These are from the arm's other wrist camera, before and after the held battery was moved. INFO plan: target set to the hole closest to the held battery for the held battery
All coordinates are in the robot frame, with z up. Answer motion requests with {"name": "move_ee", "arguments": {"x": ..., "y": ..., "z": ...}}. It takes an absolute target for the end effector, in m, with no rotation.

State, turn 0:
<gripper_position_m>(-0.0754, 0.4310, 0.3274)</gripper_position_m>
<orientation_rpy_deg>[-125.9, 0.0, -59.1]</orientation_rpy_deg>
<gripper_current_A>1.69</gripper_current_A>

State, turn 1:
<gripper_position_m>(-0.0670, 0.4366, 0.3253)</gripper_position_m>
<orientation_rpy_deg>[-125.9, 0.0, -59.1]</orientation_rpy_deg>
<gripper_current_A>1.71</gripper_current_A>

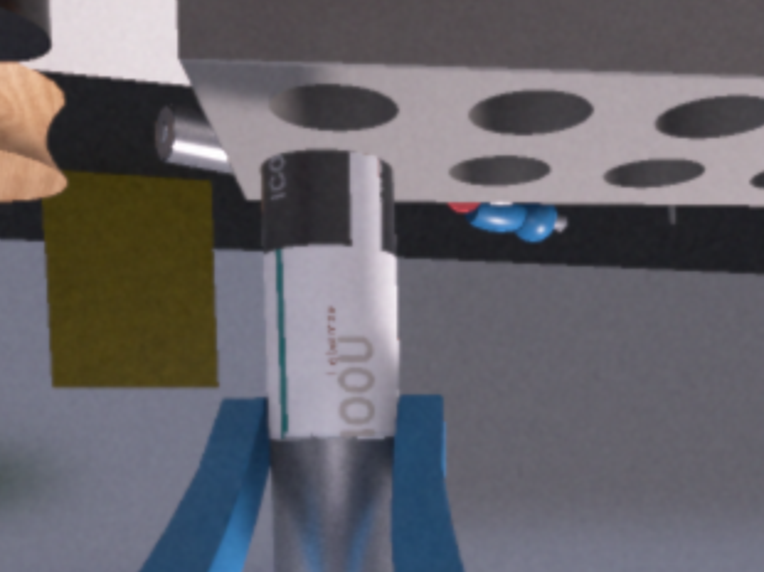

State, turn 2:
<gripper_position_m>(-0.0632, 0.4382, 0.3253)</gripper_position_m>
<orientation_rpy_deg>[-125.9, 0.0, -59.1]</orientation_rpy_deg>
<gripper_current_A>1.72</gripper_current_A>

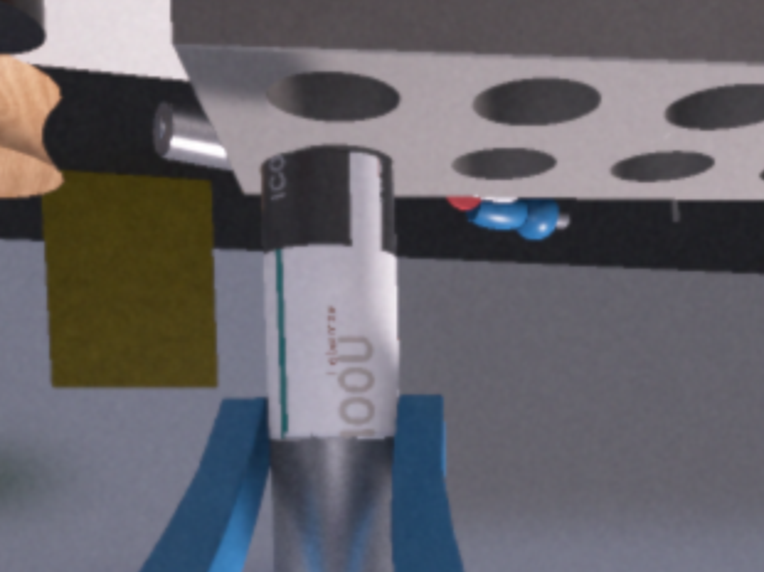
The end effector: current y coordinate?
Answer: 0.4382
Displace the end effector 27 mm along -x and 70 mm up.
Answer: {"name": "move_ee", "arguments": {"x": -0.0902, "y": 0.4382, "z": 0.3953}}
